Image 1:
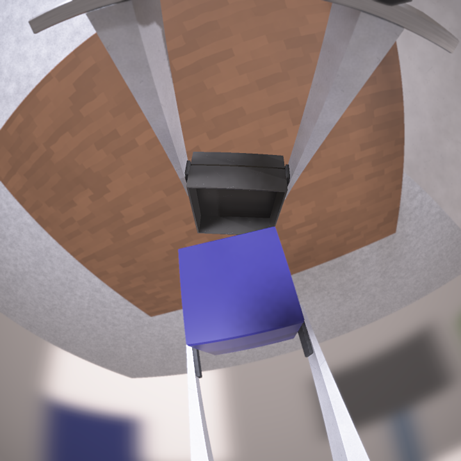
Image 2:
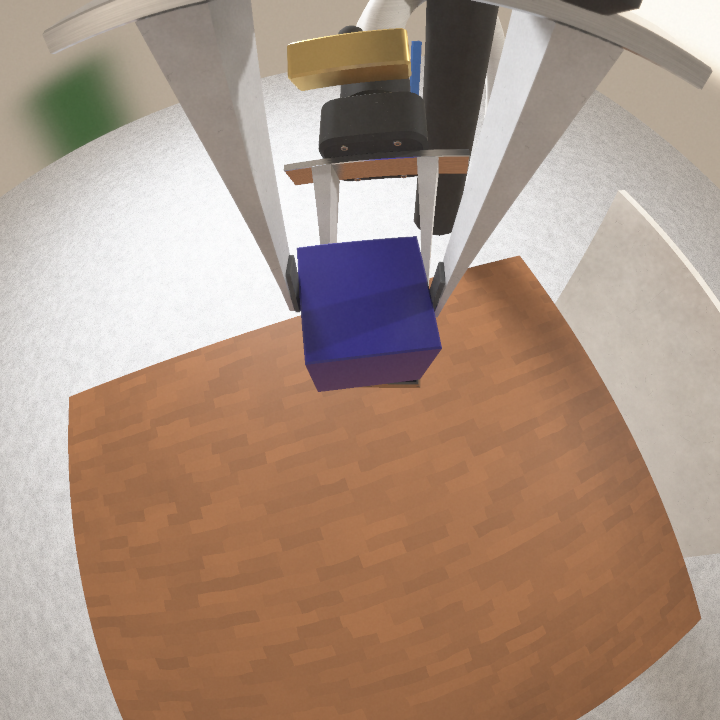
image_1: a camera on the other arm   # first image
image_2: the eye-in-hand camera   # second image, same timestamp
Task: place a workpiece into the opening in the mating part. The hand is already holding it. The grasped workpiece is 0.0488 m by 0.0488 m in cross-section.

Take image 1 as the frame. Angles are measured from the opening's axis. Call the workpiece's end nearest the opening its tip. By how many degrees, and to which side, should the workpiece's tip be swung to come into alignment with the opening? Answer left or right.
12 degrees, right

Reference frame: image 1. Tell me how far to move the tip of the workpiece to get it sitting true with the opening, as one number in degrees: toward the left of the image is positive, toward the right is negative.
-12°

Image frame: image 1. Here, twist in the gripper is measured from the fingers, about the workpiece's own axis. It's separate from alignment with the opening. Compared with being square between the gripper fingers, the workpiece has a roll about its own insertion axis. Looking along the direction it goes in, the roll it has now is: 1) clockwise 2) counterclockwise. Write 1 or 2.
2

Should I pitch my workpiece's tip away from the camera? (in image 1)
No.

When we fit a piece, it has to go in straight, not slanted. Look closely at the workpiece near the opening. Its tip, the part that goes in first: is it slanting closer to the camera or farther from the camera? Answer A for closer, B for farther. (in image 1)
B

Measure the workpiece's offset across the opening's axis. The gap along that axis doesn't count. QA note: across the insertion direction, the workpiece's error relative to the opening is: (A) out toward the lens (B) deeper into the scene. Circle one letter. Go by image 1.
B

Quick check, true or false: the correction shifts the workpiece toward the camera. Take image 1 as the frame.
True

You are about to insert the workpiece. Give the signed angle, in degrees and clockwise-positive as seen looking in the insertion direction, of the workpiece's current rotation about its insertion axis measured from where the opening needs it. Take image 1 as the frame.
-10°

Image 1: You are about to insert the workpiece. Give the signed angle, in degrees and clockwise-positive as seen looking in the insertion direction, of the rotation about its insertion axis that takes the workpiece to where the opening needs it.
+10°
